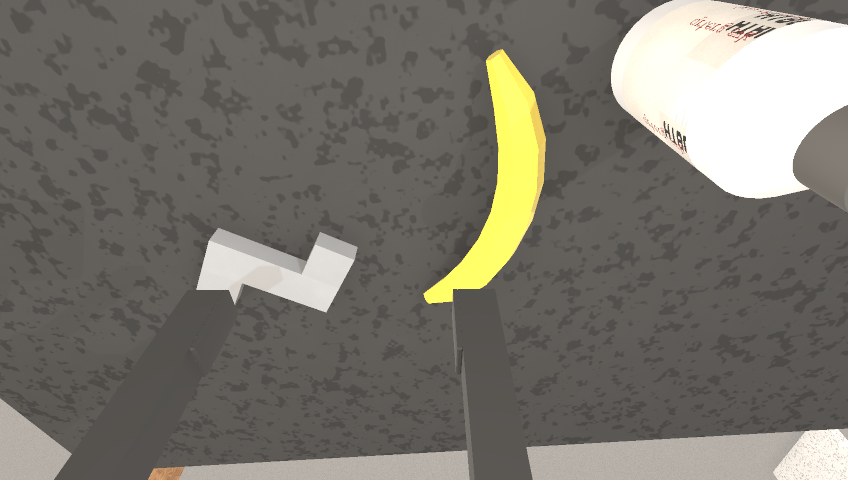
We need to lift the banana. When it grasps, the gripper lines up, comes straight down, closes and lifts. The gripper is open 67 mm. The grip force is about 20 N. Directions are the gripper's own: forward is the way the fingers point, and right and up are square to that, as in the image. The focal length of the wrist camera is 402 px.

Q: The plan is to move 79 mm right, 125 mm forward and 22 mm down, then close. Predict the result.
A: It's held firmly, and lifts cleanly.
